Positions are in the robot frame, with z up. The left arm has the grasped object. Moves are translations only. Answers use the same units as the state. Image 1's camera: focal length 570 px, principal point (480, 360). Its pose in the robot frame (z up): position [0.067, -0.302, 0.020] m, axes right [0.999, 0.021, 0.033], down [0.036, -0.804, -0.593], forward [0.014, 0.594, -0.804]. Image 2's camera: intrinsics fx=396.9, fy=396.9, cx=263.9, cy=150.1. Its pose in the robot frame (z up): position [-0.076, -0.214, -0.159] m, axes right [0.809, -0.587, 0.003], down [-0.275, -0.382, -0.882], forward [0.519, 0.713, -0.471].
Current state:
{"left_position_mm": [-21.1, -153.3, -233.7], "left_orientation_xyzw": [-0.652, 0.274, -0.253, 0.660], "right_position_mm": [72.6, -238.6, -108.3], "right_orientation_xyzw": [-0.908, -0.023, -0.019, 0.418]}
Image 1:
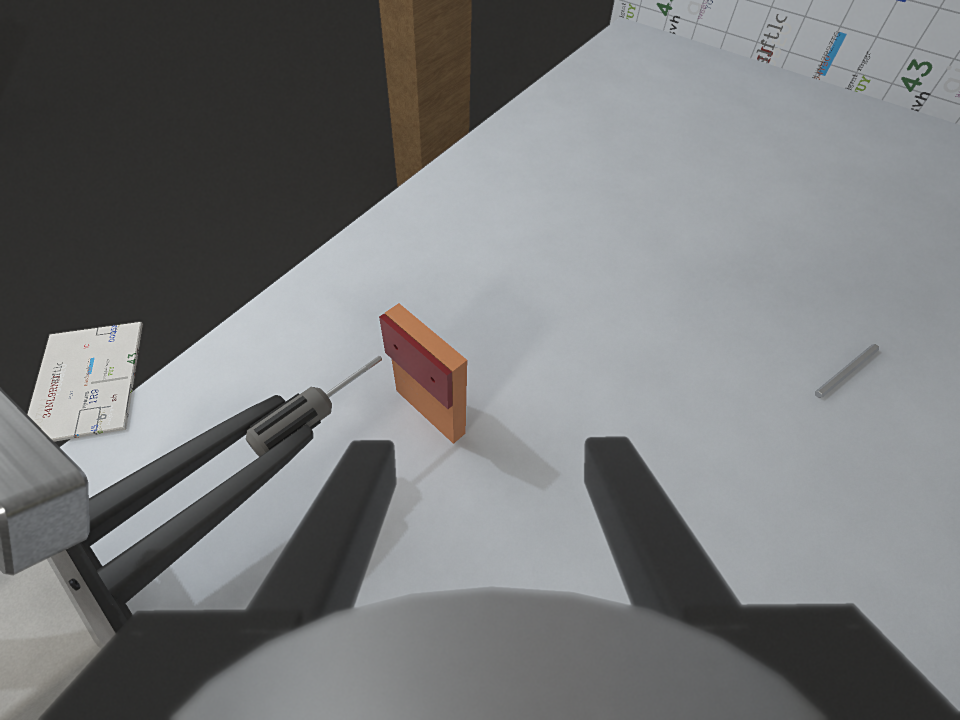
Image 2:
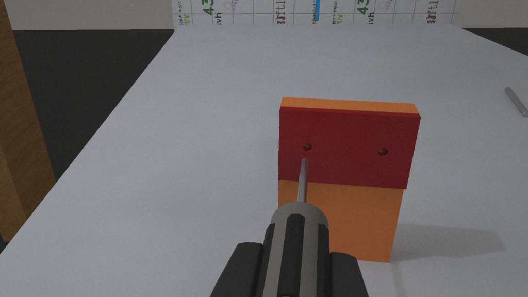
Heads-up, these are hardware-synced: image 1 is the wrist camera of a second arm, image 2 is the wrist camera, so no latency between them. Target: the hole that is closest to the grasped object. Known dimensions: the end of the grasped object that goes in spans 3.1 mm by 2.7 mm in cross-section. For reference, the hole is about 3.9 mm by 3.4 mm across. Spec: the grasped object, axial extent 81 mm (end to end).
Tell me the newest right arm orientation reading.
[-0.908, -0.023, -0.019, 0.418]
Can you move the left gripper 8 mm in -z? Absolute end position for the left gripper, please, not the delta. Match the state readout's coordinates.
[-21.1, -153.3, -241.7]
